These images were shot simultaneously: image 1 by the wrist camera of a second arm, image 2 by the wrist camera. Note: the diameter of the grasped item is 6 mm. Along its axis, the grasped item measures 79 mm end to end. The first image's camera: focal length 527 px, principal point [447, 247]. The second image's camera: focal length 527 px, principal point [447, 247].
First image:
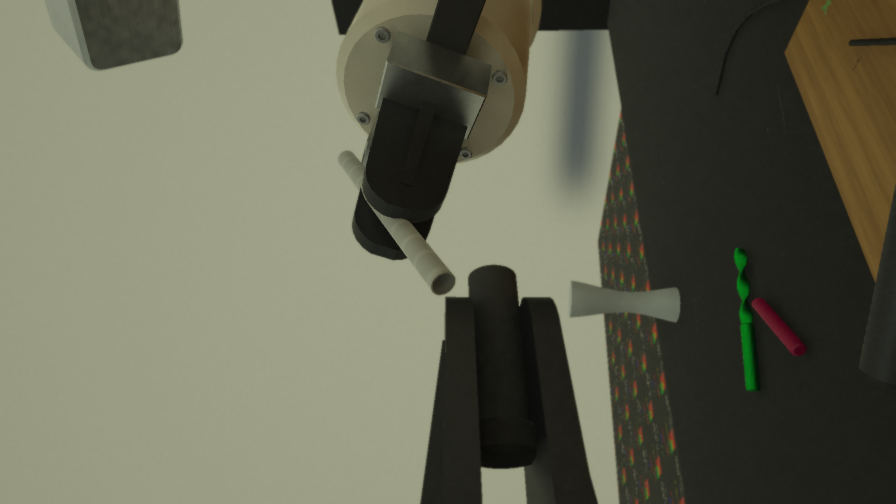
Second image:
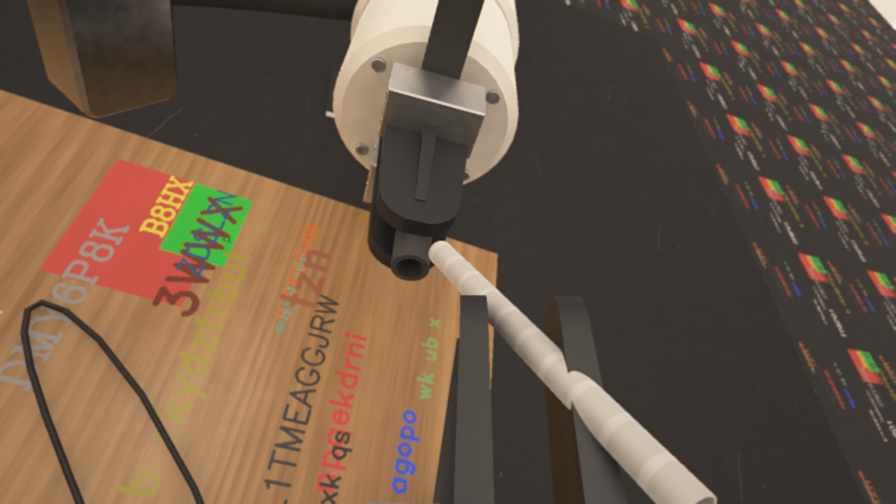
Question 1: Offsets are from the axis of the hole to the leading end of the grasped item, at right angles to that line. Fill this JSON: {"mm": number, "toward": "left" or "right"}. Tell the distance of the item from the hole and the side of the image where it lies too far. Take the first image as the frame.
{"mm": 10.5, "toward": "left"}
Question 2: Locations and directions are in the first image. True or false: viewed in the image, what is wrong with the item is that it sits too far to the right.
False
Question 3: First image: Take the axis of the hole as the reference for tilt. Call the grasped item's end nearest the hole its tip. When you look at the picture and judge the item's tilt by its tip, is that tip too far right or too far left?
The tip is too far right.
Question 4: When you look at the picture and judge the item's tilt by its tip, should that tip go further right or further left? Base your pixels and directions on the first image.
The tip should go further left.
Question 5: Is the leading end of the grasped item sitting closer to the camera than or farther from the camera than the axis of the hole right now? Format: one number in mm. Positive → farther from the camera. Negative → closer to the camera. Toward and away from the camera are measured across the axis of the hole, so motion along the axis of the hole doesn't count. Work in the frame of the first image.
+4.8
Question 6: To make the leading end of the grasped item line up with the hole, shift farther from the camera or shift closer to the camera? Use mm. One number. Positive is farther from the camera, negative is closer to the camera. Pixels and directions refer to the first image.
-4.8
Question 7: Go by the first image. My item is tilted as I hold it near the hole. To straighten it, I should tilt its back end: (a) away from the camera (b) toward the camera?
b
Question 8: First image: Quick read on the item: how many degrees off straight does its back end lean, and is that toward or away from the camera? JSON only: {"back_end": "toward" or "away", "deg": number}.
{"back_end": "away", "deg": 21}
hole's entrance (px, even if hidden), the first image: [492, 278]
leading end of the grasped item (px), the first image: [443, 283]
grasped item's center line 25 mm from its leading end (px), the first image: [403, 232]
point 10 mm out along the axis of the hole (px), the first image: [489, 240]
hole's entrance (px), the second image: [409, 268]
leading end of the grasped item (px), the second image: [439, 252]
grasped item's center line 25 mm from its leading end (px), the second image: [488, 301]
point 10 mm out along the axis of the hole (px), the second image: [406, 298]
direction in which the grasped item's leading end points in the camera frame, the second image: [-0.41, -0.40, 0.82]
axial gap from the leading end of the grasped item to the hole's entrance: 1.9 mm
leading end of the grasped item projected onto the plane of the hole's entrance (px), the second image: [440, 246]
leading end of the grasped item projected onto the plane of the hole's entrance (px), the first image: [443, 291]
